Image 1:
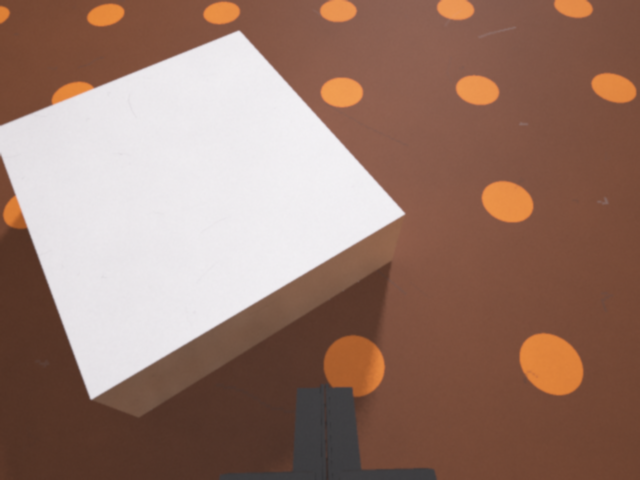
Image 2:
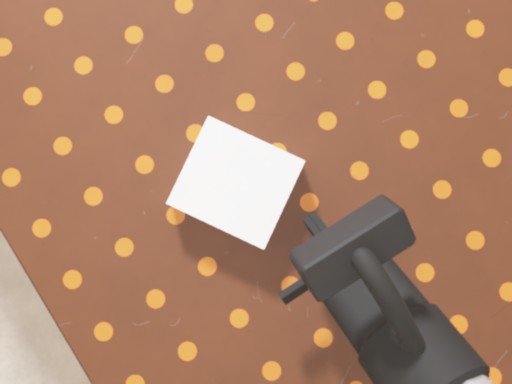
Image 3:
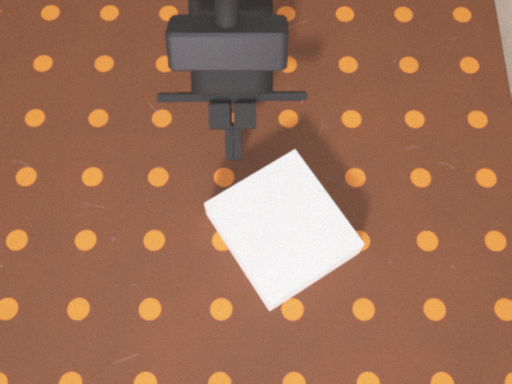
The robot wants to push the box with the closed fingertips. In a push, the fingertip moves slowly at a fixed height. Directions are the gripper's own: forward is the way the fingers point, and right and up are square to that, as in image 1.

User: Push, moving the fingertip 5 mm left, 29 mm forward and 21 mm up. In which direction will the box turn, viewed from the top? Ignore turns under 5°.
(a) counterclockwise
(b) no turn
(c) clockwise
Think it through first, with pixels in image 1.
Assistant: The push goes from (325, 409) to (302, 264).
In image 1, it goes mostly up.
The center of mass is at (196, 196). Projected to the push's height, it's at (199, 204).
The push's line passes right of the center of mass.
Pushing up, right of the center of mass, turns it counterclockwise.
Answer: a
